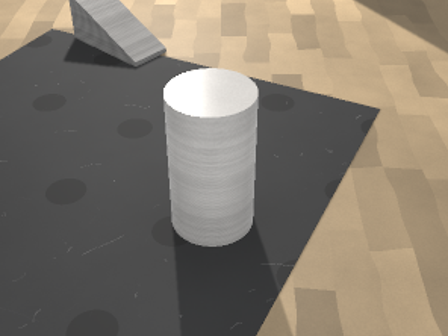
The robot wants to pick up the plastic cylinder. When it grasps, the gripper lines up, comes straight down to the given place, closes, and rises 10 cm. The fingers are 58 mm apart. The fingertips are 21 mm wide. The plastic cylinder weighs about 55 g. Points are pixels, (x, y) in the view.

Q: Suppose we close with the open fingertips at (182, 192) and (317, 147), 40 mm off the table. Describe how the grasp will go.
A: It slips out as the fingers close.
